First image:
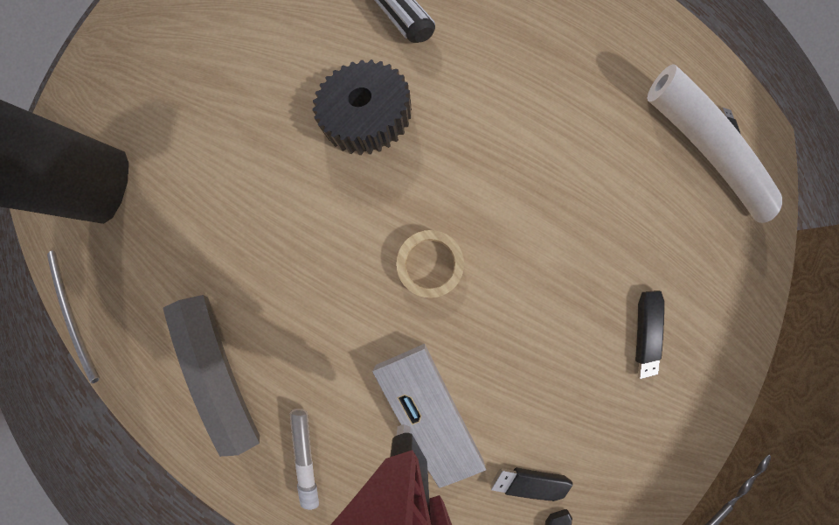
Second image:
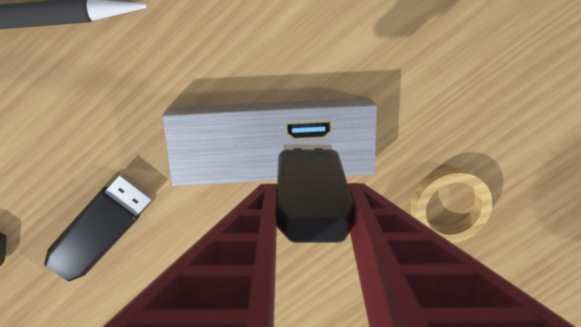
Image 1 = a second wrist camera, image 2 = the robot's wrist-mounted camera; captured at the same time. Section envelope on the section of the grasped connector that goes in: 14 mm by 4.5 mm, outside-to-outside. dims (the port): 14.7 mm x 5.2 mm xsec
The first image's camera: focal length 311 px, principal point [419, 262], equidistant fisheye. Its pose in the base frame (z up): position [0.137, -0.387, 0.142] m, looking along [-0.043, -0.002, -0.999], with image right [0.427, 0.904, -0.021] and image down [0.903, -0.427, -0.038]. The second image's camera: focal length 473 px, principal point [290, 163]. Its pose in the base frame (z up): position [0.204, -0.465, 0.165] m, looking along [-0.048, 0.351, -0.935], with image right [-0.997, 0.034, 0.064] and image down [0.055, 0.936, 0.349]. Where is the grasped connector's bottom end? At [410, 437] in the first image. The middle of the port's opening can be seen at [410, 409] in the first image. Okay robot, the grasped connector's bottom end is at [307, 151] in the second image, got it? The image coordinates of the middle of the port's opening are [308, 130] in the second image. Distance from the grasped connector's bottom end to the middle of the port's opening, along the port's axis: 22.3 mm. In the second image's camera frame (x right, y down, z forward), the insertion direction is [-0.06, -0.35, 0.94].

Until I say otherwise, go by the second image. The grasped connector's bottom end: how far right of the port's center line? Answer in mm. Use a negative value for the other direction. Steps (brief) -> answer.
Tip at [307, 151], port at [308, 130]
Gap along the axis ≈ 22.3 mm
Pushed straight in, it lands at [300, 130]
Its miss has a component of 7.5 px left
Scale that way ≈ 2.95 px/mm
Offset = 7.5 / 2.95 = 2.5 mm
=> -2.5
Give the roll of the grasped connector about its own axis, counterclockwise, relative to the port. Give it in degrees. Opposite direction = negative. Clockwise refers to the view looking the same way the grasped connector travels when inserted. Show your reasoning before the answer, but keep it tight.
Across its tip, its midline runs from [283, 151] to [330, 151]
Matched to the port, that would run from [283, 152] to [330, 150]
So it's rolled about 2° clockwise
=> -2
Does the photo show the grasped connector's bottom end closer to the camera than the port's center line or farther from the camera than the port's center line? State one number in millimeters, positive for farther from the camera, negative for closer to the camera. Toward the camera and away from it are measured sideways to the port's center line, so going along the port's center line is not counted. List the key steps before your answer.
The second image: tip at [307, 151], port at [308, 130]
The first image: tip at [410, 437], port at [410, 409]
Let g be the gap along the axis, d the offset away from the second image's camera, and s the offset to the right in the second image
s ≈ -2.6 mm
In the second image it looks 5.7 mm out along the axis: 0.3 g + 0.95 d + 0.03 s = 5.7
In the first image it looks 11.6 mm out along the axis: 0.42 g - 0.67 d - 0.61 s = 11.6
Solving: g = 22.3 mm, d = -1.0 mm
=> -1.0
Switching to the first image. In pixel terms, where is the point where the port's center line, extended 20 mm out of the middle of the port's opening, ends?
[408, 429]
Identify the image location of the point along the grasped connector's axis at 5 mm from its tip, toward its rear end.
[410, 444]
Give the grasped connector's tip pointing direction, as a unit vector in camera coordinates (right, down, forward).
[-0.01, -0.01, 1.00]
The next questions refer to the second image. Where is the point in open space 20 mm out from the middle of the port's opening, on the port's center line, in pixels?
[315, 149]
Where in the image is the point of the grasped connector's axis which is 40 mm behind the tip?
[314, 213]
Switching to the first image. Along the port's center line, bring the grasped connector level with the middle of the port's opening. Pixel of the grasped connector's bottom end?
[412, 414]
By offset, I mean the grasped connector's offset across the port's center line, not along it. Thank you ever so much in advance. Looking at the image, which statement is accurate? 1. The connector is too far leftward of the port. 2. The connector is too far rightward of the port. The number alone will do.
2
